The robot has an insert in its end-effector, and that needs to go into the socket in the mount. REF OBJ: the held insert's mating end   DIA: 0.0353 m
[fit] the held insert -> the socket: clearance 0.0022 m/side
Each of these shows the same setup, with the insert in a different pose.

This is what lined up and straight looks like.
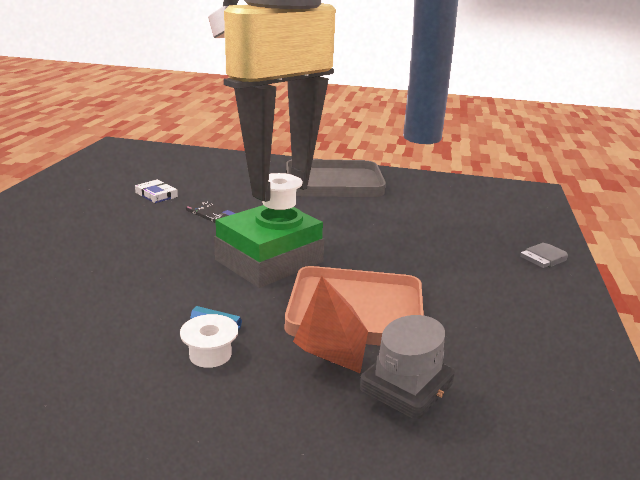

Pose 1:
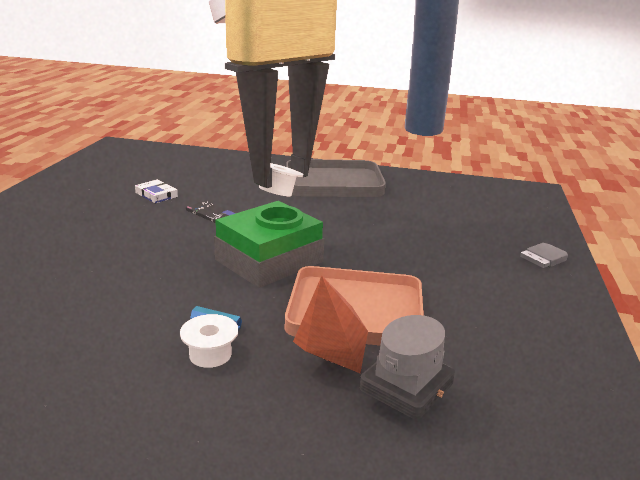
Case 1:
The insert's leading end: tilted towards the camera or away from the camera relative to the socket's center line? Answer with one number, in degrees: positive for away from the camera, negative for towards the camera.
-13

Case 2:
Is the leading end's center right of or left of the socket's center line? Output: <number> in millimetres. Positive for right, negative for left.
-4.5

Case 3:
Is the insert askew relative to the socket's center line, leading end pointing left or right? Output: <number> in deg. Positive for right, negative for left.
-14

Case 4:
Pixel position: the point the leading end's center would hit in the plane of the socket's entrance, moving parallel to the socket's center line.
x=274, y=215

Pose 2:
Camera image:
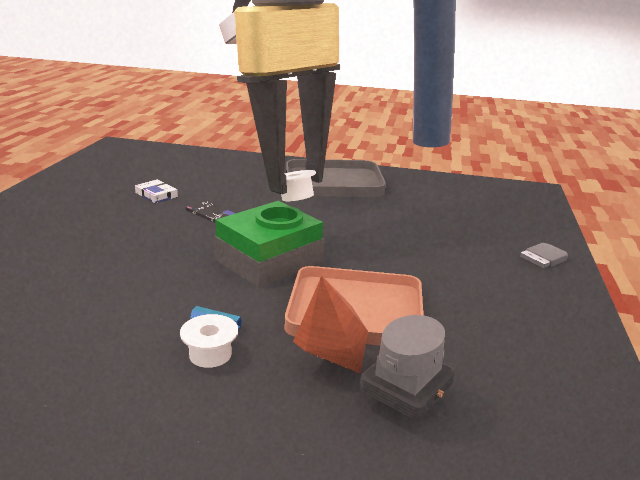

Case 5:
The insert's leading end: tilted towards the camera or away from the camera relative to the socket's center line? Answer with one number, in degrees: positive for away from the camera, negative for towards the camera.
-11

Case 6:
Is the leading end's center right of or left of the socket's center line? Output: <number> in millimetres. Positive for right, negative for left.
20.0

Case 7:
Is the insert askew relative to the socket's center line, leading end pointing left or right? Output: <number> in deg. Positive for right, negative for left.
11

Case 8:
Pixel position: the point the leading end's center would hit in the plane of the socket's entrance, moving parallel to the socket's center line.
x=297, y=206

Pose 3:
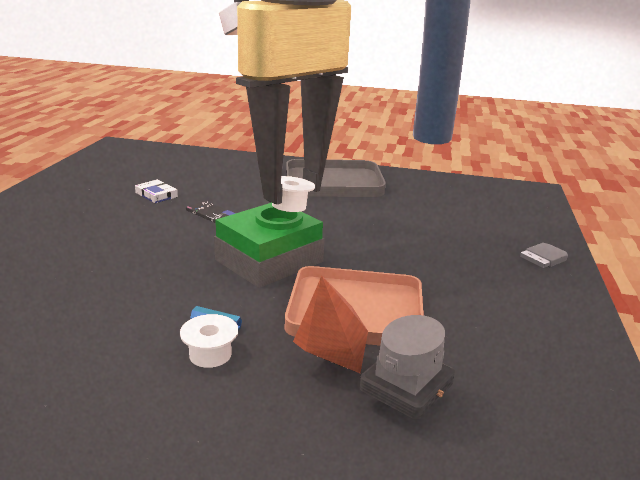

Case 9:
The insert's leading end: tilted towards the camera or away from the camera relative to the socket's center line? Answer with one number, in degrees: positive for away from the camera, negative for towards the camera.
-5

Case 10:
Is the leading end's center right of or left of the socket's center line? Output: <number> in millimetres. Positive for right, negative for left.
10.1

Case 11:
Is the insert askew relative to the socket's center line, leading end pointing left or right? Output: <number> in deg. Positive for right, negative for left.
-5

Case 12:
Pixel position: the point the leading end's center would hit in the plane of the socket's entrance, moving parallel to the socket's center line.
x=288, y=222

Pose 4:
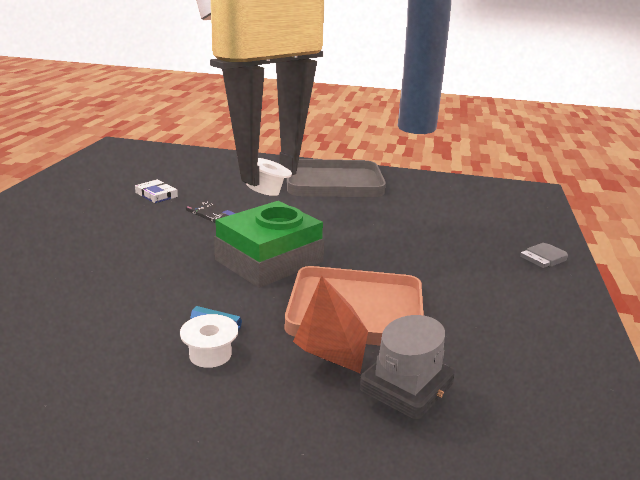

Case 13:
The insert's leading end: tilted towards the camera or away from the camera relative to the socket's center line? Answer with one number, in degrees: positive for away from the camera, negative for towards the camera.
-4

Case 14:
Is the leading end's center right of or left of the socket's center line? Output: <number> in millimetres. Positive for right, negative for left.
-17.4

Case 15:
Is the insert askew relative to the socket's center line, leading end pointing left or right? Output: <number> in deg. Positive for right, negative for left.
-17

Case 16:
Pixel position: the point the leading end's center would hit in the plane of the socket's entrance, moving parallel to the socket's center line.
x=262, y=215

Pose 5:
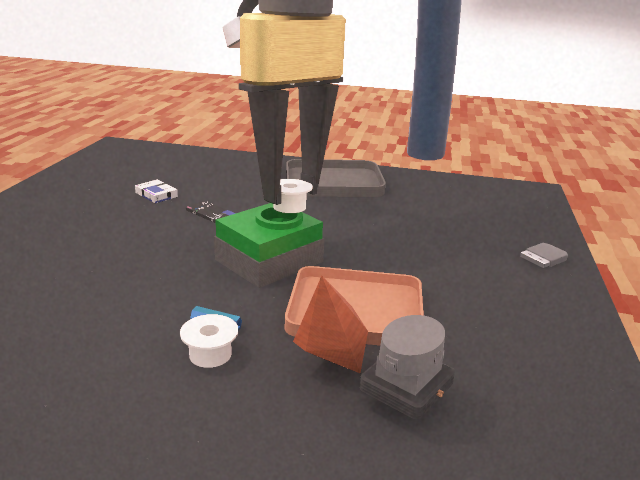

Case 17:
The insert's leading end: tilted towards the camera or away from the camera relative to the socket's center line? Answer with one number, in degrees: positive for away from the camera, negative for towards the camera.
-3

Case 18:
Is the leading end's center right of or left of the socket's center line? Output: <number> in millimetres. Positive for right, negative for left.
11.2

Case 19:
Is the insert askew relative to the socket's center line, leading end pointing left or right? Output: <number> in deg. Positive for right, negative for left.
0

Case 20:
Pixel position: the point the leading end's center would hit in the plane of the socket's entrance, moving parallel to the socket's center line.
x=289, y=210

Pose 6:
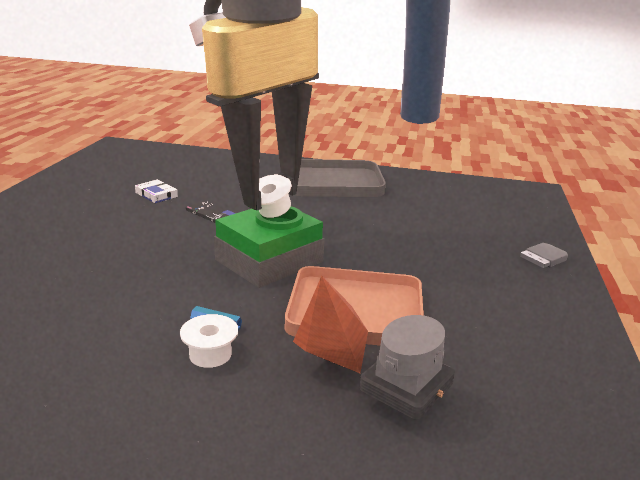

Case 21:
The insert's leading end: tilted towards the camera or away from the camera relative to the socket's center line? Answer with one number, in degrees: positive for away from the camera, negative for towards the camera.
15

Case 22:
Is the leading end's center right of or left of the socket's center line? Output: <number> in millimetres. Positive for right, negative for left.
-4.5

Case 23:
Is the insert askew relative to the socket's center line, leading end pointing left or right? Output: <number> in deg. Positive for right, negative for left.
15

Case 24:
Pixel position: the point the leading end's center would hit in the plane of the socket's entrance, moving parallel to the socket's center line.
x=275, y=212

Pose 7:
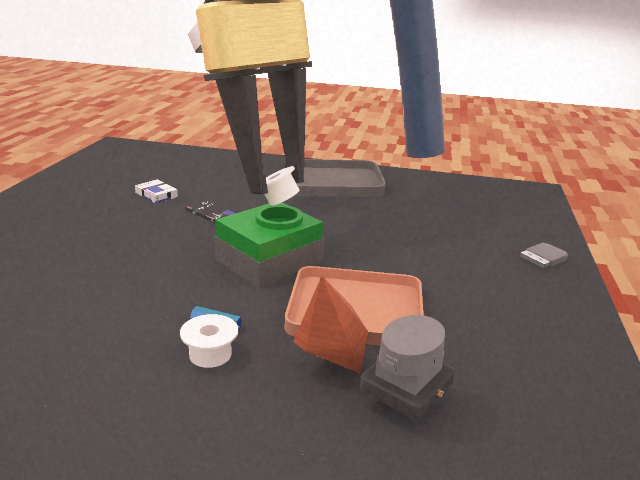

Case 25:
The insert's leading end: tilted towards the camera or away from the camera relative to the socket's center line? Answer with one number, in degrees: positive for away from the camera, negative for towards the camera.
-10

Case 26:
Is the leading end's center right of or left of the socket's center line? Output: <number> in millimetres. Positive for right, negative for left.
5.7

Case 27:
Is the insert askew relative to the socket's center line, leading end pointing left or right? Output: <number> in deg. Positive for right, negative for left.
29

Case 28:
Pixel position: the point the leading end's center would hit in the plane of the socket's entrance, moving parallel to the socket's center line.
x=284, y=212
